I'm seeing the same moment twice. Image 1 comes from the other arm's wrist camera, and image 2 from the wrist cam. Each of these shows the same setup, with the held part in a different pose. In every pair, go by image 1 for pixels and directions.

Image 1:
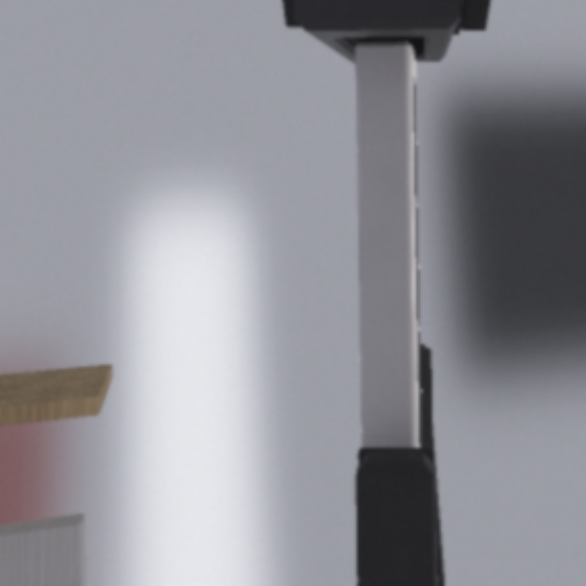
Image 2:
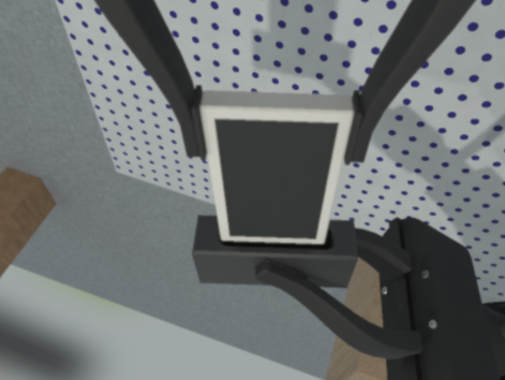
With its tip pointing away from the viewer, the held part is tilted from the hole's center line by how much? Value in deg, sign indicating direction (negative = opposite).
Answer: 0

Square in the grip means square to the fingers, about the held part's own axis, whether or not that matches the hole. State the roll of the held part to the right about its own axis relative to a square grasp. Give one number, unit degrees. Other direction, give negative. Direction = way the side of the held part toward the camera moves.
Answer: 0

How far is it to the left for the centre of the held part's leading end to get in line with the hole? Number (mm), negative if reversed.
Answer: 0

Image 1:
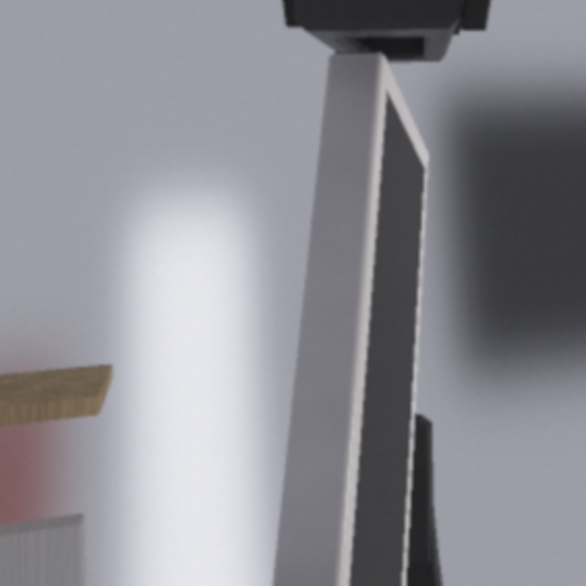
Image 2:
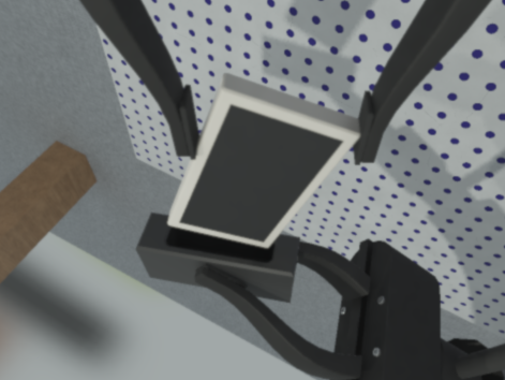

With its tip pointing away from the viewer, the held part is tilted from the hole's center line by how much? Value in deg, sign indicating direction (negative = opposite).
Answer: 21

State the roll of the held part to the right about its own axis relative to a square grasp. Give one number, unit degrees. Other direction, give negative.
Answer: 0

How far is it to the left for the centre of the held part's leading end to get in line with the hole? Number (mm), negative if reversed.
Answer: -1

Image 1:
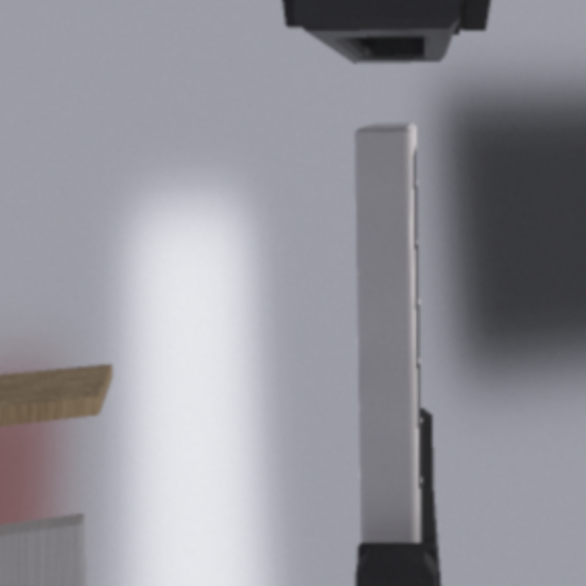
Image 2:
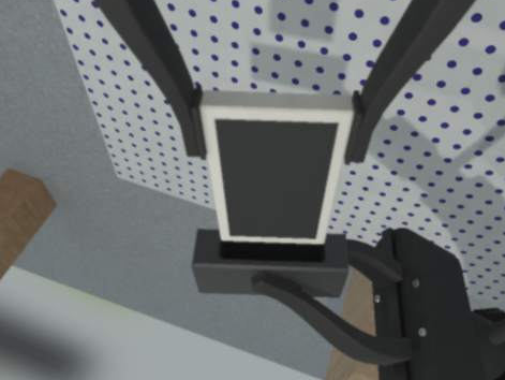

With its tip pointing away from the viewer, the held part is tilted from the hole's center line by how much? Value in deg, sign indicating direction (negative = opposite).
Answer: 0

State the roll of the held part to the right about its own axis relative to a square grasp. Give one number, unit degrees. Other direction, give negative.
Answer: 0

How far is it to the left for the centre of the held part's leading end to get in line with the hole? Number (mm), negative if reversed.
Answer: 0

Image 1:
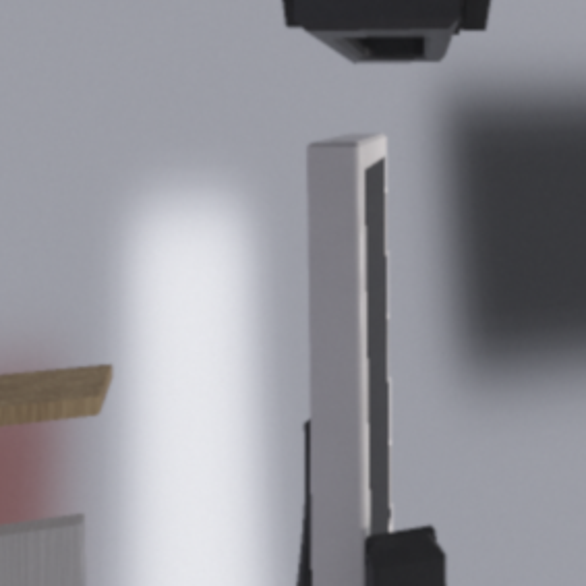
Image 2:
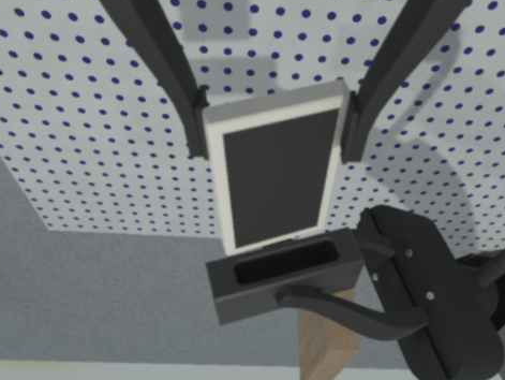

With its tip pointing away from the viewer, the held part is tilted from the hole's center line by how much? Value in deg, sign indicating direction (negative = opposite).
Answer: 0

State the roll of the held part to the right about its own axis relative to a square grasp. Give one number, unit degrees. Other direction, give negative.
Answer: -20

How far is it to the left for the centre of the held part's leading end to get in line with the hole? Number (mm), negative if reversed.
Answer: -8
